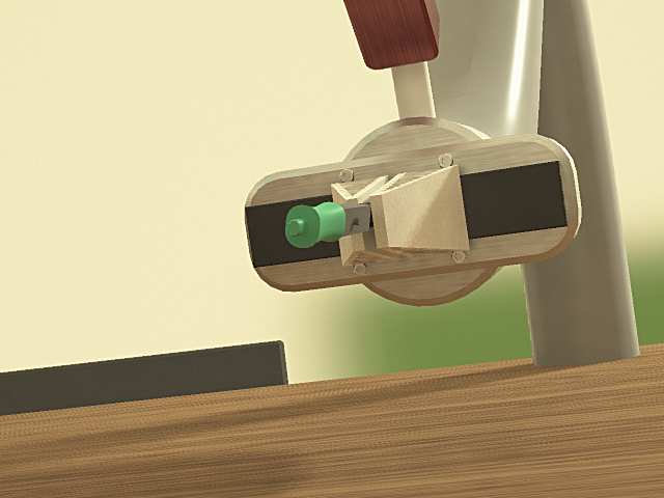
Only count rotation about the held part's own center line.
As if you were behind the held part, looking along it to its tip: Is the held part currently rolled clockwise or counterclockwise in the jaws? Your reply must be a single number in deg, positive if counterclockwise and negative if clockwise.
+14
